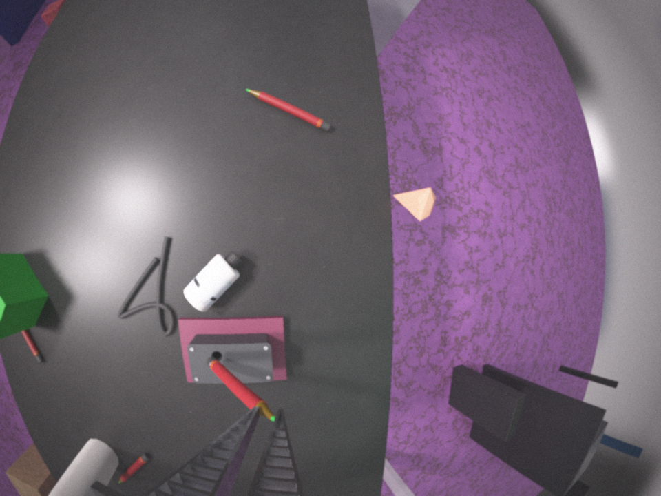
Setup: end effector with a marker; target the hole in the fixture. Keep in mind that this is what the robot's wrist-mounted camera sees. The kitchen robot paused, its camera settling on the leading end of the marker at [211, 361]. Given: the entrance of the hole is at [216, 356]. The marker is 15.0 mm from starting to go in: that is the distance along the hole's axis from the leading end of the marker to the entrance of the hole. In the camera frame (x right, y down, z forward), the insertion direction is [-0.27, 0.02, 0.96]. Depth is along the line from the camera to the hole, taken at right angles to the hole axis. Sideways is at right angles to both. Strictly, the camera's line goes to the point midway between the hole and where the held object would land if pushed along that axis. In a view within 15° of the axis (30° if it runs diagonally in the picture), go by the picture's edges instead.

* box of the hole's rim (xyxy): [211, 351, 222, 361]
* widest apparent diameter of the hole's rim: 11 px
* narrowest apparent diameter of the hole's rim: 10 px
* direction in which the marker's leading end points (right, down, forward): [-0.68, 0.04, 0.73]
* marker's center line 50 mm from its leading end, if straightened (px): [203, 384]
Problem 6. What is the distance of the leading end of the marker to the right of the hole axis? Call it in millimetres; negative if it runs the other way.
-3
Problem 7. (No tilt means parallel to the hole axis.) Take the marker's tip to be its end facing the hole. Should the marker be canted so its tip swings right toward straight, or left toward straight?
Right
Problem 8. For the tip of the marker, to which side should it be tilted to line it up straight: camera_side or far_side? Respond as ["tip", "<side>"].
["tip", "camera_side"]
